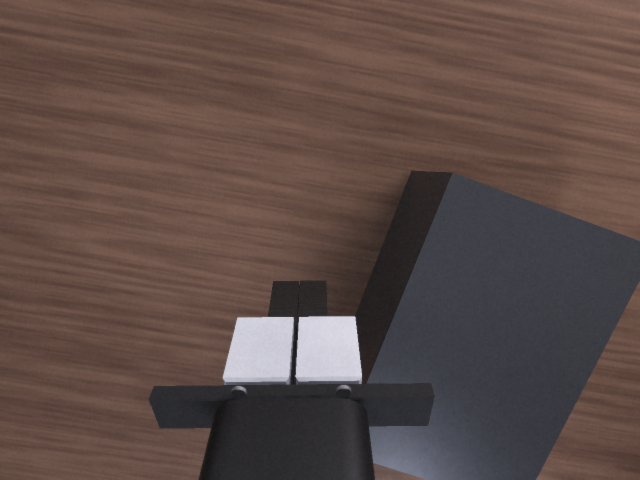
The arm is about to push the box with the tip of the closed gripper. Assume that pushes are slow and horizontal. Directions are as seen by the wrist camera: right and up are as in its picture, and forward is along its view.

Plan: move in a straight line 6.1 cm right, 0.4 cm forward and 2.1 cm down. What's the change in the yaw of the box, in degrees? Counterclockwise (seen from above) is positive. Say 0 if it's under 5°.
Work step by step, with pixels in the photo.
The push goes from (300, 287) to (424, 329).
In the photo, it goes mostly right.
The center of mass is at (460, 322). Projected to the push's height, it's at (480, 345).
The push's line passes through the center of mass.
Pushing right, through the center of mass, slides it with almost no turn.
Answer: 0
